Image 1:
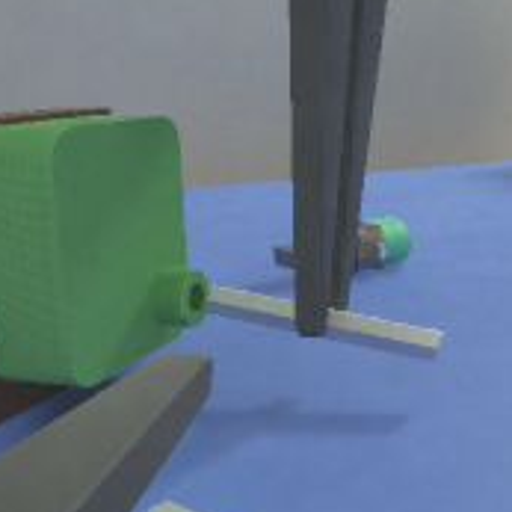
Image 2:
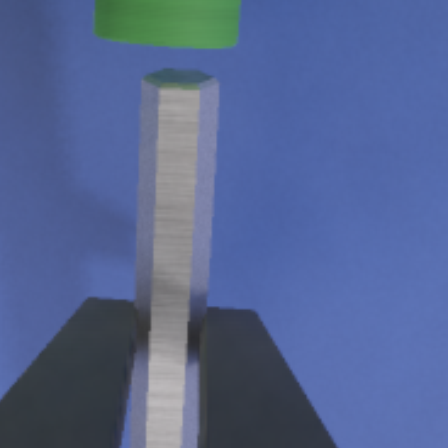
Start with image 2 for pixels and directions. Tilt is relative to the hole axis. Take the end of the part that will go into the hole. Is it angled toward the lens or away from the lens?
Toward the lens
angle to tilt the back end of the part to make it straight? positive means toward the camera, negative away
+8°
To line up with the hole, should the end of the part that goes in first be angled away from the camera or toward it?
away
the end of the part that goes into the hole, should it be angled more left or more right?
right
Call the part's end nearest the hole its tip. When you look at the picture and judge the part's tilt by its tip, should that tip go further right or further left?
The tip should go further right.
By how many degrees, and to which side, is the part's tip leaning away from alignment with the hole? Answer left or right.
2 degrees, left
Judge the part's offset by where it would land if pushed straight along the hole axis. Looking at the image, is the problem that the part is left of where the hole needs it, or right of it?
It's right of it.
